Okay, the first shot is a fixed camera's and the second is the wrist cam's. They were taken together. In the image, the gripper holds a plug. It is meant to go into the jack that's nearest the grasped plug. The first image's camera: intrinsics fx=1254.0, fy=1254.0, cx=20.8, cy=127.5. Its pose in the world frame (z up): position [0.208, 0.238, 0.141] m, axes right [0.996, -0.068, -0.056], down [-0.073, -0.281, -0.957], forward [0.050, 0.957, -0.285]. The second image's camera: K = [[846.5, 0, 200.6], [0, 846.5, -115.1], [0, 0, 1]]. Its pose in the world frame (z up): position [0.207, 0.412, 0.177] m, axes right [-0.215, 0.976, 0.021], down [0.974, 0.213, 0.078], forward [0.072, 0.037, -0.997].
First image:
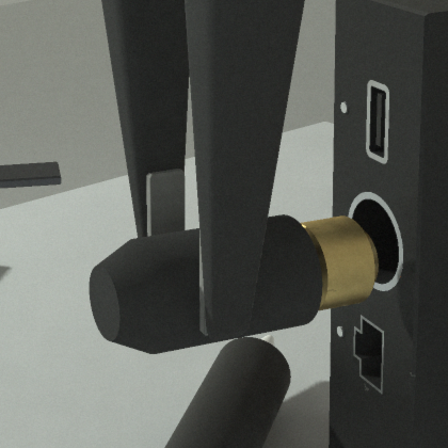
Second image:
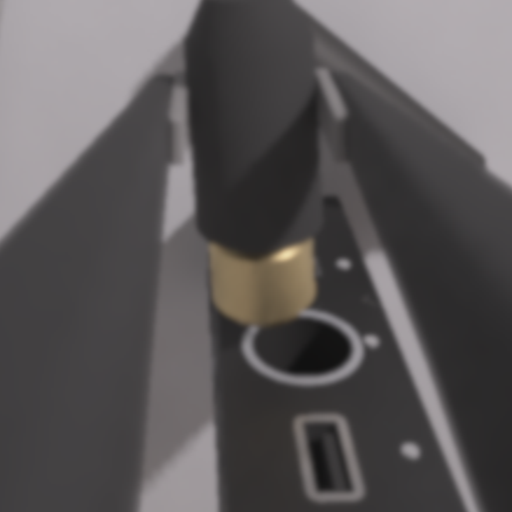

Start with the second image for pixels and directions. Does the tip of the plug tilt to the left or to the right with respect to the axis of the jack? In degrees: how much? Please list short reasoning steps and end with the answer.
Tip at (264,305)
30 mm back along its center line: (252,117)
If it were straight, that would be at (261,114)
The difference has a component of 8.9 px to the left
At about 6.68 px/mm, that's 8.9 / 6.68 = 1.3 mm
Its rear end leans asin(1.3 / 30) = 2° that way, so its tip points to the right
=> Right, 2°

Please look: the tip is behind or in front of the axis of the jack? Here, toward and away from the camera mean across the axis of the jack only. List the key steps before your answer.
The second image: tip at (264,305), jack at (302,344)
The first image: tip at (359,257), jack at (374,241)
Let g be the gap along the axis, d the offset away from the second image's camera, and s the offset to the right in the second image
s ≈ -5.8 mm
In the second image it looks 5.1 mm out along the axis: 0.84 g + 0.54 d + 0.01 s = 5.1
In the first image it looks 2.3 mm across the axis (down is positive): 0.85 d - 0.53 s = 2.3
Solving: g = 6.7 mm, d = -0.9 mm
=> In front

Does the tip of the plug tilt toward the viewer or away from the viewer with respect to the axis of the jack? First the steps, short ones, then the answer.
Tip at (264,305)
30 mm back along its center line: (252,117)
If it were straight, that would be at (261,114)
The difference has a component of 2.6 px toward the viewer
At about 2.34 px/mm, that's 2.6 / 2.34 = 1.1 mm
Its rear end leans asin(1.1 / 30) = 2° that way, so its tip points away from the viewer
=> Away

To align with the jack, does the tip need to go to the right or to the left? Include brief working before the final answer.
Tip at (264,305), jack at (302,344)
Gap along the axis ≈ 6.7 mm
Pushed straight in, it lands at (264,346)
Its miss has a component of 37.5 px to the left
Scale that way ≈ 6.52 px/mm
Offset = 37.5 / 6.52 = 5.8 mm
=> Right
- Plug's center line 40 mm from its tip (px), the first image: (155,293)
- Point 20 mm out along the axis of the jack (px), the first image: (276,259)
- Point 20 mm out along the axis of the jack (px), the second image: (301,219)
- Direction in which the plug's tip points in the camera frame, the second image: [0.06, 0.99, 0.11]
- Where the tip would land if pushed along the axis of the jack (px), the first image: (392,251)
